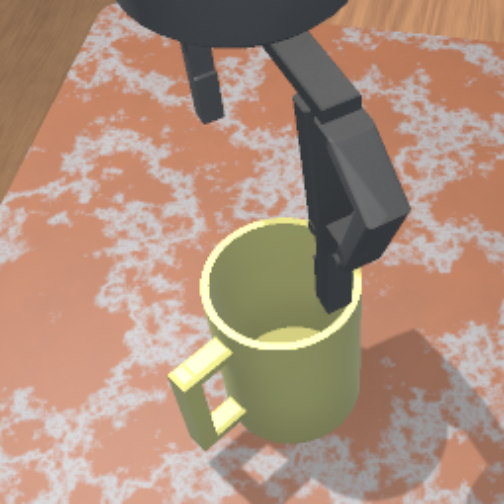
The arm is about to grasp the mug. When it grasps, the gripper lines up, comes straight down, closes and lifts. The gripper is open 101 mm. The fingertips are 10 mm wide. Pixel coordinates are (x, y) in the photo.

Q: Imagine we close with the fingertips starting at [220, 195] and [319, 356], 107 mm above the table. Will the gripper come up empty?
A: Yes.
